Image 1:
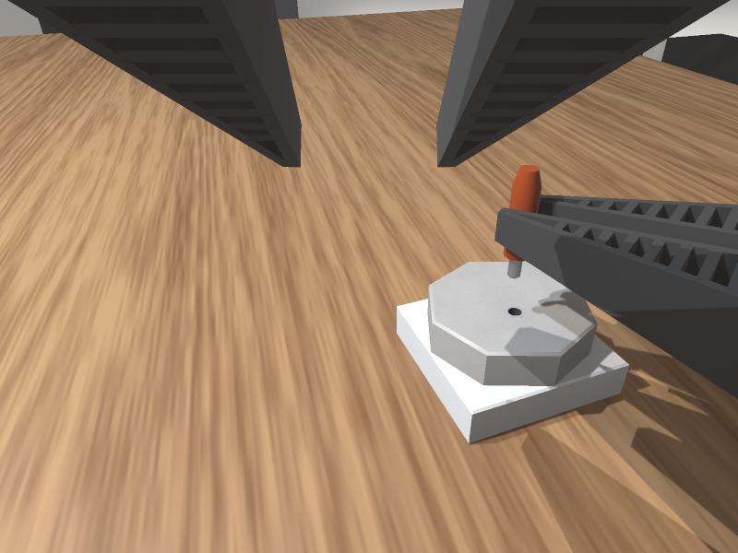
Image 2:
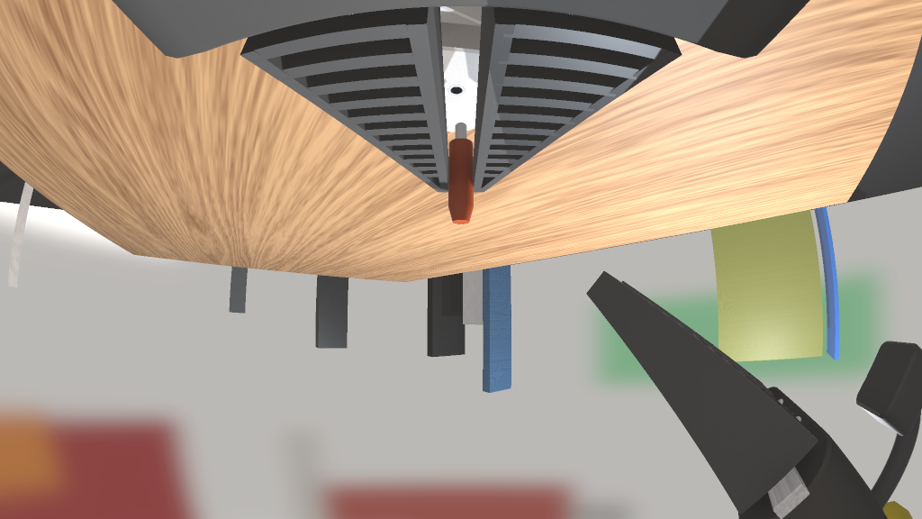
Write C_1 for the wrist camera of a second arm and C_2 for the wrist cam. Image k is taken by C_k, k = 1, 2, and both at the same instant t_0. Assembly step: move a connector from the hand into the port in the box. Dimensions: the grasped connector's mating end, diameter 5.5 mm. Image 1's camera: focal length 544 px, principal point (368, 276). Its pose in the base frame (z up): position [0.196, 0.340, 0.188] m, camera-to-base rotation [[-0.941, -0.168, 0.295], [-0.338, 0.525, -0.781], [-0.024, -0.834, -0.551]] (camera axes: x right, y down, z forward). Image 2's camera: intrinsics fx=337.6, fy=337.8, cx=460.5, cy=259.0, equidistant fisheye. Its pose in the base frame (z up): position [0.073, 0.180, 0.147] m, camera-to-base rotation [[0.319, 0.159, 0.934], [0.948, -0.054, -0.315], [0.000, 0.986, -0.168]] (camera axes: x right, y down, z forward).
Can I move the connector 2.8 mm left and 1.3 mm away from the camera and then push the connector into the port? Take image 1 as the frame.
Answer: No. That move goes the wrong way. Move the connector 2.8 mm right and 1.3 mm away from the camera. Then slide it straight in.
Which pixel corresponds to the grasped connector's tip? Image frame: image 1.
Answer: (513, 276)
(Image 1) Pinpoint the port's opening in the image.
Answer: (514, 311)
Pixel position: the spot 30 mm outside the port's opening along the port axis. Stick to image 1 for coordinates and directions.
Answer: (523, 255)
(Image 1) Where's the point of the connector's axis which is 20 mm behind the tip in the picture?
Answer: (519, 235)
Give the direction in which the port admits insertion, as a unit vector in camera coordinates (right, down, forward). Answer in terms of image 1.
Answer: [0.02, 0.83, 0.55]
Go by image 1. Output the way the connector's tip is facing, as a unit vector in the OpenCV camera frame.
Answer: [0.02, 0.83, 0.55]
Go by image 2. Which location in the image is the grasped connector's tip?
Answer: (461, 124)
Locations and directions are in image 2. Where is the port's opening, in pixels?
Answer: (456, 90)
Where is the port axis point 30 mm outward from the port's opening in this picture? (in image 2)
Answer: (456, 140)
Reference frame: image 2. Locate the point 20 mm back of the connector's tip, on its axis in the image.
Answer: (461, 161)
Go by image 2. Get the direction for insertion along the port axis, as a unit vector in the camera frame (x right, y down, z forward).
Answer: [0.00, -0.99, 0.17]
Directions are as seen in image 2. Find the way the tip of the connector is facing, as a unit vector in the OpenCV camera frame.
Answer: [0.00, -0.99, 0.17]
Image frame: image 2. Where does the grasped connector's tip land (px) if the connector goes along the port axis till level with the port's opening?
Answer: (461, 92)
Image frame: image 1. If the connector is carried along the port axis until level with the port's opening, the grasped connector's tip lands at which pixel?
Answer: (508, 312)
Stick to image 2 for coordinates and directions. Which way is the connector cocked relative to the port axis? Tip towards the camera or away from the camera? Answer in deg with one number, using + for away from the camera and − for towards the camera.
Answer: 0
